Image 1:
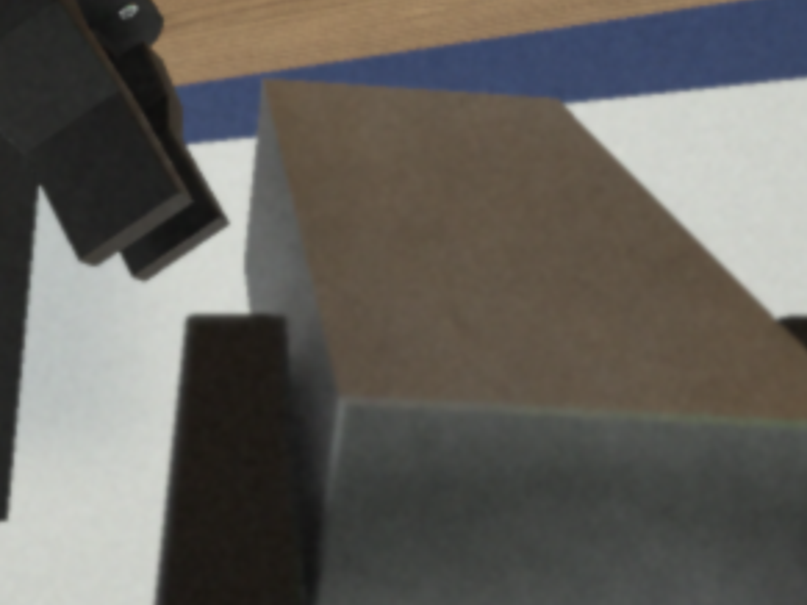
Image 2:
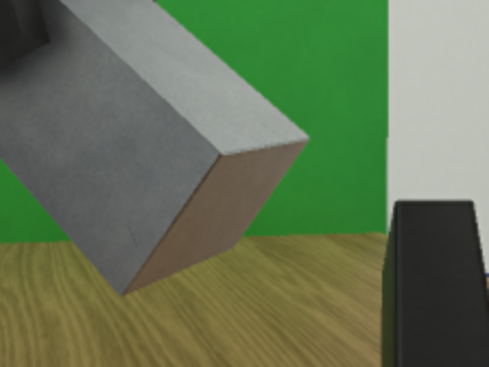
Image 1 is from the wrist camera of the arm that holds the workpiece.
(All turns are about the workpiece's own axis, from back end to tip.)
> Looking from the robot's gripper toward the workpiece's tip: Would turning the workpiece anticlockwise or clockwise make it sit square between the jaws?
anticlockwise

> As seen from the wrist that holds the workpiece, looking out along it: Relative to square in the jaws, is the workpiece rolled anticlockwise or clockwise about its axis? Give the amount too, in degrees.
5 degrees clockwise
